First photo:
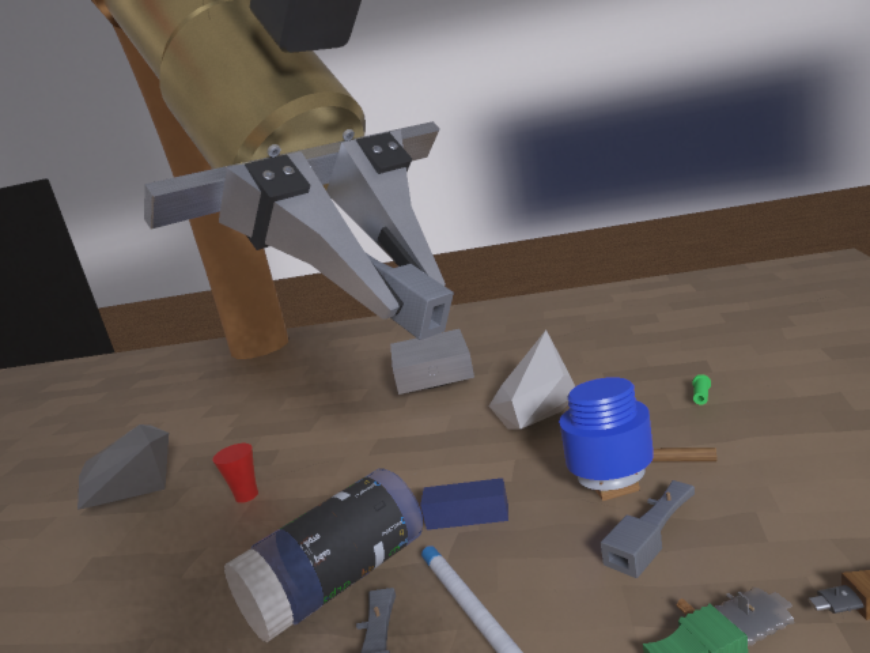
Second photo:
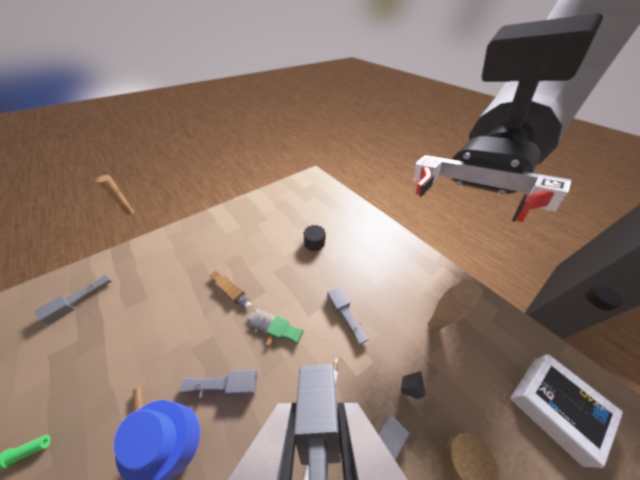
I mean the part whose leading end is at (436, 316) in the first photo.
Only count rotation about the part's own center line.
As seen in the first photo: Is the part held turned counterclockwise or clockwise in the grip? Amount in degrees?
clockwise, 6 degrees
